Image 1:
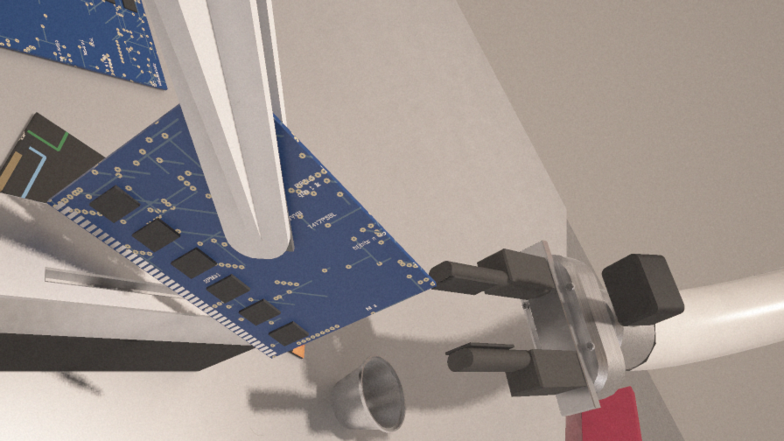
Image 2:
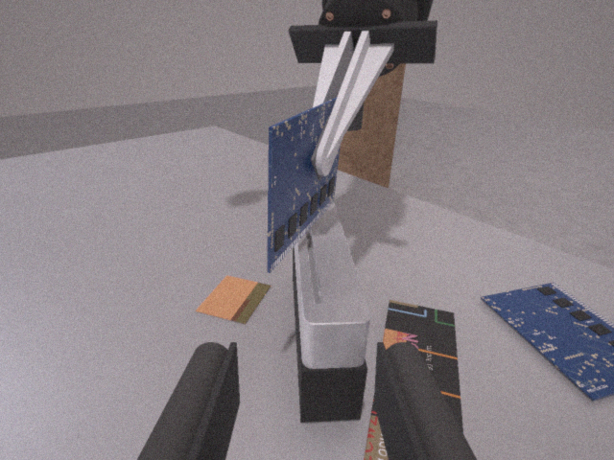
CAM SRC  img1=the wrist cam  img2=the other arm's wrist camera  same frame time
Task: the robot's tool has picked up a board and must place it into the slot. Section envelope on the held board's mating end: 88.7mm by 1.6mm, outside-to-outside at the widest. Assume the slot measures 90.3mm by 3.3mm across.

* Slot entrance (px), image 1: (185, 293)
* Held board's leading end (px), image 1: (174, 289)
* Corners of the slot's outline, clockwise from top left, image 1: (49, 269), (277, 301), (278, 309), (49, 280)
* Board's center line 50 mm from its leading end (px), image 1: (295, 223)
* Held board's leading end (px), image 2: (306, 231)
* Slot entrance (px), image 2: (310, 249)
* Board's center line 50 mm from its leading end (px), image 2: (312, 146)
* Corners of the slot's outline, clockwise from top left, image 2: (303, 214), (308, 213), (322, 301), (314, 301)
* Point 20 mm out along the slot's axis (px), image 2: (311, 217)
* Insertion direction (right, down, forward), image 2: [-0.02, 0.88, 0.48]
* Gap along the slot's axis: 6.3 mm
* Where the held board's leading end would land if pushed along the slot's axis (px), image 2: (305, 240)
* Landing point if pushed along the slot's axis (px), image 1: (161, 296)
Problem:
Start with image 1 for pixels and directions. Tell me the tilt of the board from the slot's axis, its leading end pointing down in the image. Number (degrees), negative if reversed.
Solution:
1
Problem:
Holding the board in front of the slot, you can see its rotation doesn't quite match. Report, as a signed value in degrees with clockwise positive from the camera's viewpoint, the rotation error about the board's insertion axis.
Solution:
+27 degrees
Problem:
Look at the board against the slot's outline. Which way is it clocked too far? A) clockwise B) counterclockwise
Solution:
A
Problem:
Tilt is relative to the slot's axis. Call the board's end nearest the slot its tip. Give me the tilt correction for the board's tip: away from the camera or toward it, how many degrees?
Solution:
Away from the camera, 3°
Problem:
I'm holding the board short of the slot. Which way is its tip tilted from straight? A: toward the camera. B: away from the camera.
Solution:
A
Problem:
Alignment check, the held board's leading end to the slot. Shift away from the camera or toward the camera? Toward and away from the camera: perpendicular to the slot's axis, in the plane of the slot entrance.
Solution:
Away
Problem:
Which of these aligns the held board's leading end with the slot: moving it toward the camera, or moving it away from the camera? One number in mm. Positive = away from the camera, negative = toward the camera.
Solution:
9.3
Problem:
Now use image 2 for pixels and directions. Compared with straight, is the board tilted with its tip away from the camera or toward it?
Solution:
It's tilted with its tip away from the camera.
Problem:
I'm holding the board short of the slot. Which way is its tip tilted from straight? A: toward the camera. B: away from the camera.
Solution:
B
